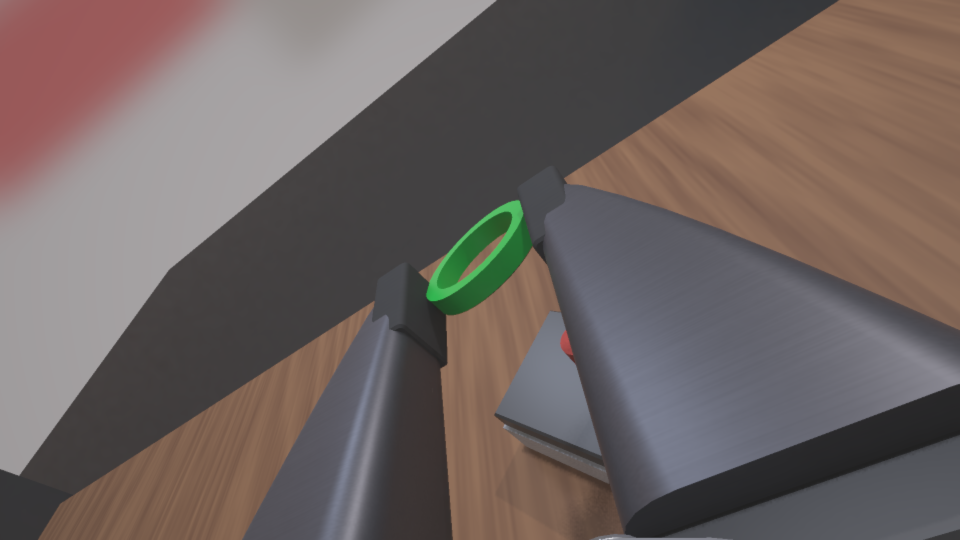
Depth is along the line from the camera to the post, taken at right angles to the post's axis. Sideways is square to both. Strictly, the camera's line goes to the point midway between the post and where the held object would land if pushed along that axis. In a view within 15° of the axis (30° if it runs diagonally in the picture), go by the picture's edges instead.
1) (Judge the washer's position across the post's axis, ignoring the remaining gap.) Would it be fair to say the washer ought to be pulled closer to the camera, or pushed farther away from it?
pushed
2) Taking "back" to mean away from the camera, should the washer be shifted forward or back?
back
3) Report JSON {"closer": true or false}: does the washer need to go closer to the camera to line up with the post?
{"closer": false}
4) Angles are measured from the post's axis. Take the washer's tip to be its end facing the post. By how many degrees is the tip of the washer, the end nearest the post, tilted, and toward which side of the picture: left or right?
4° to the right
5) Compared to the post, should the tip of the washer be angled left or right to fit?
Left.
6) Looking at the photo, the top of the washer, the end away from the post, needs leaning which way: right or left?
right
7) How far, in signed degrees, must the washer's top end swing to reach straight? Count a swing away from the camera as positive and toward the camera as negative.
-14°
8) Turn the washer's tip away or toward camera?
away
